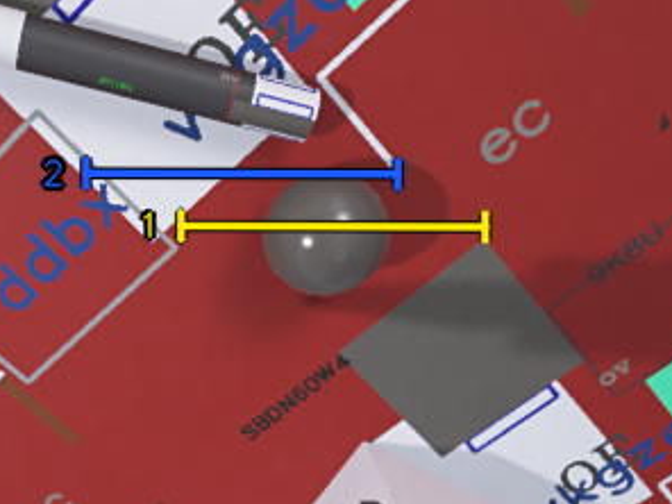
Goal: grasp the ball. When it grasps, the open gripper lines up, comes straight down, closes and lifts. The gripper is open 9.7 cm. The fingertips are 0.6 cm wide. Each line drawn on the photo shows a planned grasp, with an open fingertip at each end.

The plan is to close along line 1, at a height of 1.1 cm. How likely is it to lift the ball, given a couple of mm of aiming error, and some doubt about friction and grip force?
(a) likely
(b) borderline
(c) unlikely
a
